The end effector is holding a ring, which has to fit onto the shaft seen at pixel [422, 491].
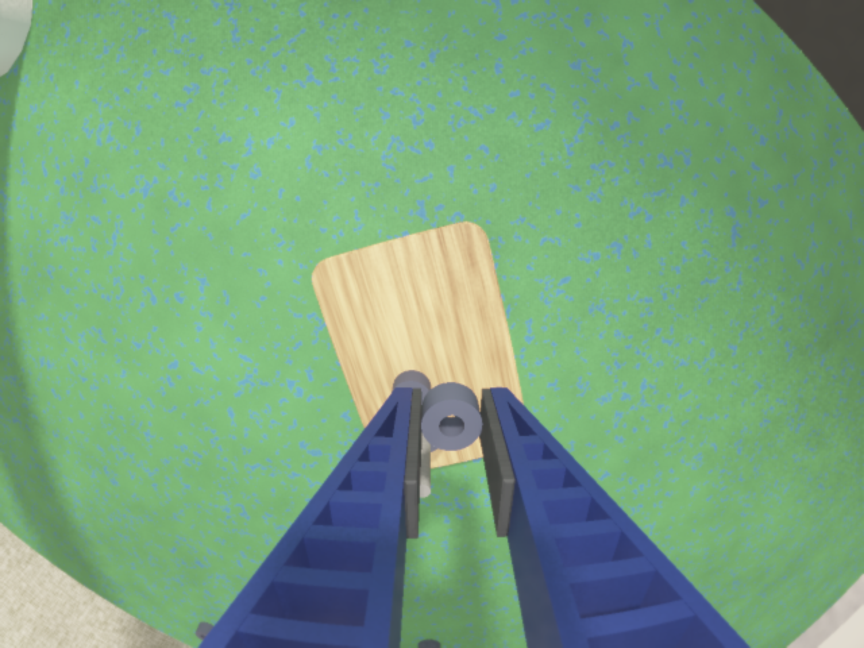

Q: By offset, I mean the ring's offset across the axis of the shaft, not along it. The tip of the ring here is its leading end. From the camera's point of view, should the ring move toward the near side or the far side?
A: Toward the far side.
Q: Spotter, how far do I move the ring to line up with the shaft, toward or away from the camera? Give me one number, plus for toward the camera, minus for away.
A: -40.8 mm
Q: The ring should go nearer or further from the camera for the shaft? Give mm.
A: Further, 40.8 mm.
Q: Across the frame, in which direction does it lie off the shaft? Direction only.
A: right
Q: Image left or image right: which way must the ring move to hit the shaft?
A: Image left
